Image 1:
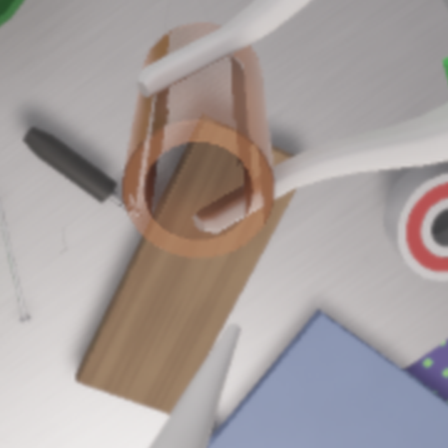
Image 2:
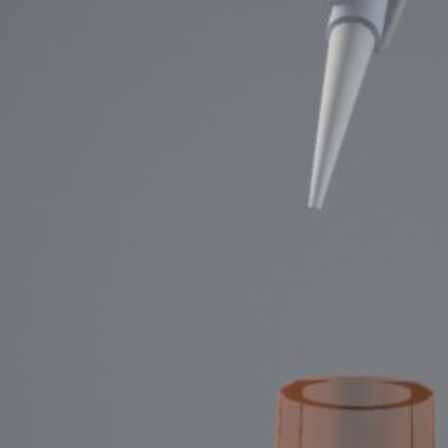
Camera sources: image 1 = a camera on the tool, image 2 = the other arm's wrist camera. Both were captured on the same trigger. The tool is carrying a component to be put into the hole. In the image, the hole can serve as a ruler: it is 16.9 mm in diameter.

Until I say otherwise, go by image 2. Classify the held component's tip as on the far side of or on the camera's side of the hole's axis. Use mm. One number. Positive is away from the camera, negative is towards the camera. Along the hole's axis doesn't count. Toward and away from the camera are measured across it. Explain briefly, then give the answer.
Image 2: tip at (314, 210), hole at (356, 394)
Image 1: tip at (234, 329), hole at (198, 192)
Let g be the gap along the axis, d the offset away from image 2's camera, and s the offset to the right in image 2
s ≈ -7.6 mm
In image 2 it looks 29.5 mm out along the axis: 0.97 g - 0.23 d - 0.01 s = 29.5
In image 1 it looks 5.5 mm across the axis (right is positive): -0.91 d - 0.41 s = 5.5
Solving: g = 29.7 mm, d = -2.6 mm
Final answer: -2.6
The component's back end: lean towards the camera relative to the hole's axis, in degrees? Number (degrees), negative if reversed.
-12
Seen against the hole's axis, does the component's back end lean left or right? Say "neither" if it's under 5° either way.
right
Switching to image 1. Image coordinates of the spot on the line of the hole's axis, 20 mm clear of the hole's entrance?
(195, 254)
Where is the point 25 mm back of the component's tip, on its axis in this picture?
(183, 438)
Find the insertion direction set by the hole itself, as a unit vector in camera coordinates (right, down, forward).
[0.08, -0.60, 0.80]
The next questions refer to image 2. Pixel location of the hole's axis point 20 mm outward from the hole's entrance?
(359, 272)
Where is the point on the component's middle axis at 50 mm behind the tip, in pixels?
(353, 36)
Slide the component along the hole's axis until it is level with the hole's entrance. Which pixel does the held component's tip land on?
(306, 388)
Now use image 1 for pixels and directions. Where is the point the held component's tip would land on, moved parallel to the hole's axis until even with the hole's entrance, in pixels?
(232, 227)
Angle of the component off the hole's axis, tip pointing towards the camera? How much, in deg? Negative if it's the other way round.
-1
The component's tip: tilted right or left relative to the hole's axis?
right
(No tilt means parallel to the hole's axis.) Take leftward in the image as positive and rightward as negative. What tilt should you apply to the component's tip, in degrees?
14°
